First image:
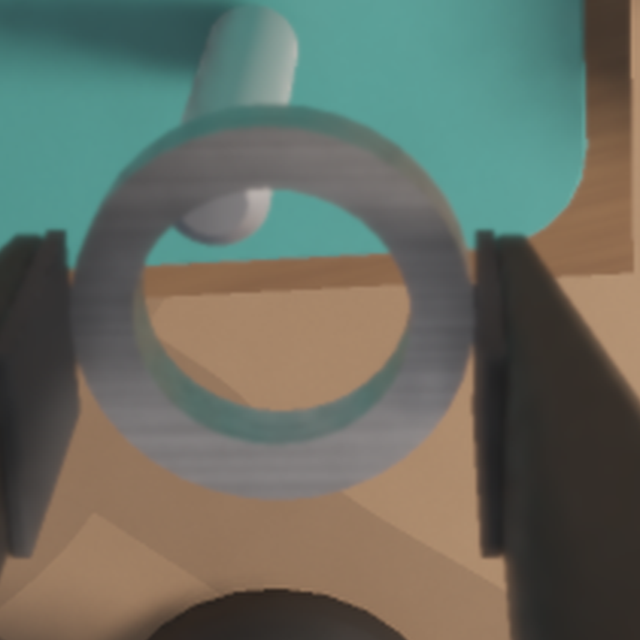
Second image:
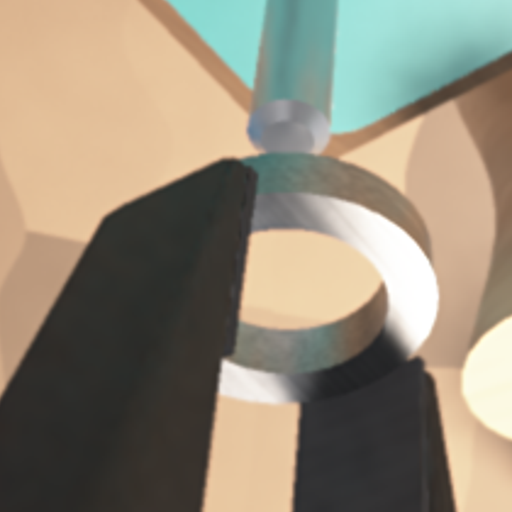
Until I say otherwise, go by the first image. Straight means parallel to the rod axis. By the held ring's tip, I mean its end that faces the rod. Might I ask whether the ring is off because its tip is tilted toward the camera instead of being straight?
No
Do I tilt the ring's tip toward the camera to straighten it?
Yes.
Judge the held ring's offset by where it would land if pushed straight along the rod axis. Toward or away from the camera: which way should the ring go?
Toward the camera
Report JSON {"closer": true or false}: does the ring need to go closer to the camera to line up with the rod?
{"closer": true}
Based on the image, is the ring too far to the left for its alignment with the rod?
No
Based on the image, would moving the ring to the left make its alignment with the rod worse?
No
